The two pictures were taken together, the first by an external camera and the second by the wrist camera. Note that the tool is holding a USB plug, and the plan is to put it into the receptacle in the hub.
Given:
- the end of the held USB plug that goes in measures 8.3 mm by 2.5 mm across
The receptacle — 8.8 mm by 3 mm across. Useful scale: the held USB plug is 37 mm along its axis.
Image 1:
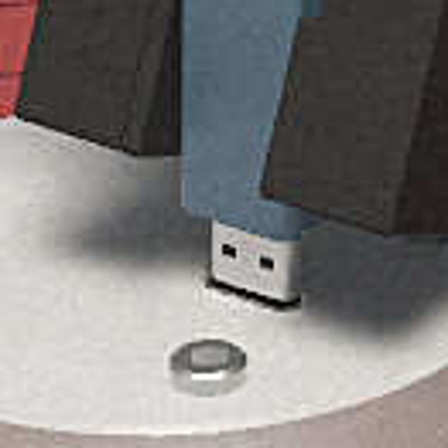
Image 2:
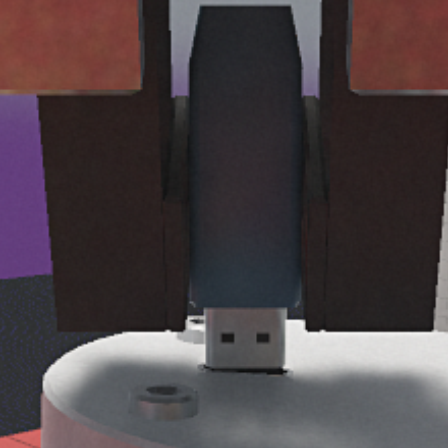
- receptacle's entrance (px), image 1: [254, 290]
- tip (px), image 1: [255, 286]
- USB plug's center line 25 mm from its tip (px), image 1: [260, 14]
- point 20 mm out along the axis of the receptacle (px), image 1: [244, 74]
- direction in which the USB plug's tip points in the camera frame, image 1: [-0.08, 0.85, 0.52]
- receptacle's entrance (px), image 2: [245, 369]
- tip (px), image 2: [245, 366]
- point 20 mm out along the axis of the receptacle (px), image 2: [254, 177]
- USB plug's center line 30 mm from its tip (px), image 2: [245, 75]
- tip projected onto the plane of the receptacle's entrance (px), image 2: [245, 369]
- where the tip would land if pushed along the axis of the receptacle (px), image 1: [255, 289]
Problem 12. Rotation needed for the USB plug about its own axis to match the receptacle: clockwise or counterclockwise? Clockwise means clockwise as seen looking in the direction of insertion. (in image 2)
clockwise
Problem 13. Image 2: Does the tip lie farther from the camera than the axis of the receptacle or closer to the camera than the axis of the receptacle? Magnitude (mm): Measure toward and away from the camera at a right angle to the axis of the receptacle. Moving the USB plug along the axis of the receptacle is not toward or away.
closer, 0.1 mm
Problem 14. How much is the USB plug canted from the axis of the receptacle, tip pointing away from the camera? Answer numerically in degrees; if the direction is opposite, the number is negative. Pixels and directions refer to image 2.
2
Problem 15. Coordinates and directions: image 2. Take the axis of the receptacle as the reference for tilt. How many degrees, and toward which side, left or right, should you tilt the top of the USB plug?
3 degrees, right
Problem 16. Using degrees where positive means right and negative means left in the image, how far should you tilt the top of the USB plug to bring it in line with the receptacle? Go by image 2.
3°
